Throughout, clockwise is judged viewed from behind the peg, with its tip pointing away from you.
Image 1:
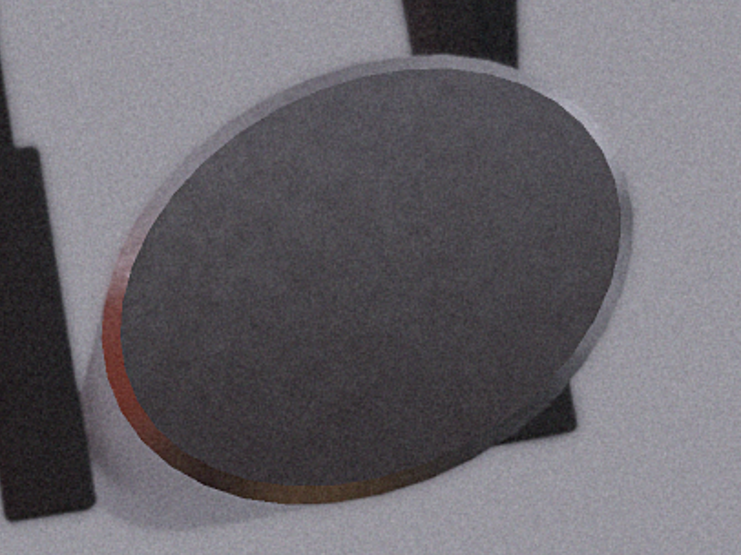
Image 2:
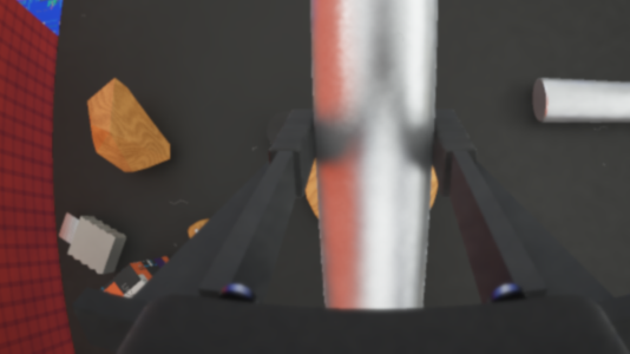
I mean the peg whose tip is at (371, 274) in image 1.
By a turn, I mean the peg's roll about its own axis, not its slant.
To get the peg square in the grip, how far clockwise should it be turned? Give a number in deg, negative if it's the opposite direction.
-19.4

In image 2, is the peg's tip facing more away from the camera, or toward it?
Away
